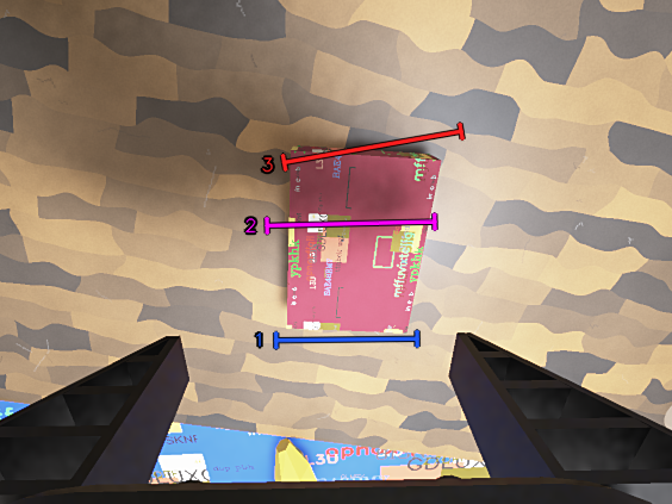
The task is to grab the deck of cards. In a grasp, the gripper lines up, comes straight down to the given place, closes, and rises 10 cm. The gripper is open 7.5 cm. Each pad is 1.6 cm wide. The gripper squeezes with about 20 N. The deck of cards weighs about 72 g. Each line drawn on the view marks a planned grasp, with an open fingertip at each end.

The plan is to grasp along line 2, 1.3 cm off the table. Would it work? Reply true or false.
true
